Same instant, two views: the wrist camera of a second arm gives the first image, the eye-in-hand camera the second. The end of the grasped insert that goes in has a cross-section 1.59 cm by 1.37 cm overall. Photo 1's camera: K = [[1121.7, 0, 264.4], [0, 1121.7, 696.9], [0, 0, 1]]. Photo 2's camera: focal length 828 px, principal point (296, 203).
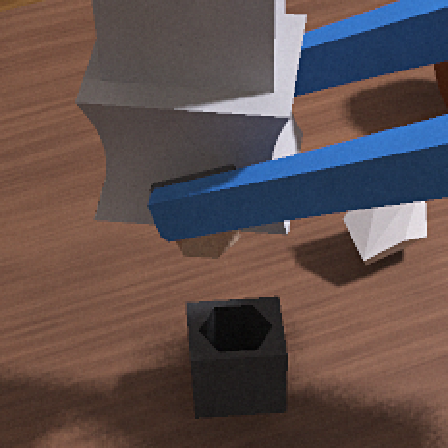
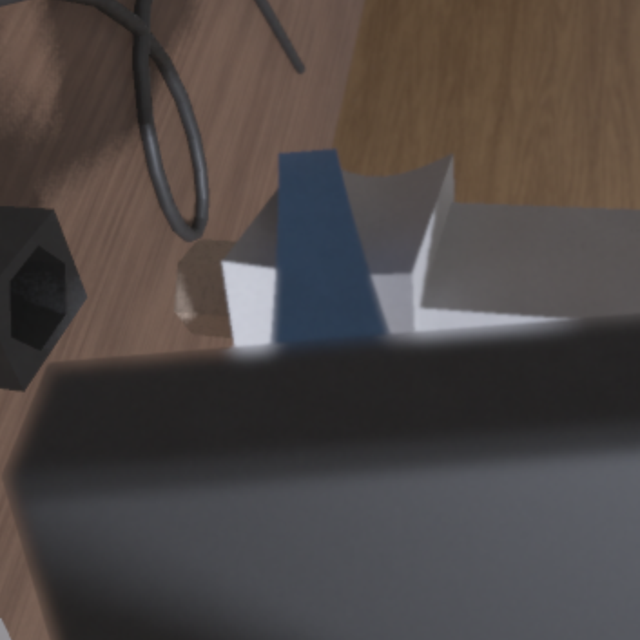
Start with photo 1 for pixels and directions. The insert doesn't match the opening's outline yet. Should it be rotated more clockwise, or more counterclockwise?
It should be rotated more counterclockwise.
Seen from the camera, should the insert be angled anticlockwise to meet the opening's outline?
Yes
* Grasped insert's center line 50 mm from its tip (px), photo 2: (501, 309)
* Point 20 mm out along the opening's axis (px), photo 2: (146, 308)
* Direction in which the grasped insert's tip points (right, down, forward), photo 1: [0.00, 0.50, 0.87]
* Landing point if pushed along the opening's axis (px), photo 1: (210, 329)
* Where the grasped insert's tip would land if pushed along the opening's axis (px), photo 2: (57, 274)
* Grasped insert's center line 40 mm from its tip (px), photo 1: (195, 60)
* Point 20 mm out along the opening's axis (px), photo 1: (233, 258)
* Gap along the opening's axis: 25.9 mm
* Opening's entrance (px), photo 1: (235, 328)
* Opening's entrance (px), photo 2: (39, 298)
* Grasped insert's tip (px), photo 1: (204, 237)
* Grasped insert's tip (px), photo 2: (192, 286)
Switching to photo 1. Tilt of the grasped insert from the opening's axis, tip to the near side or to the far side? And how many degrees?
Far side, 1°
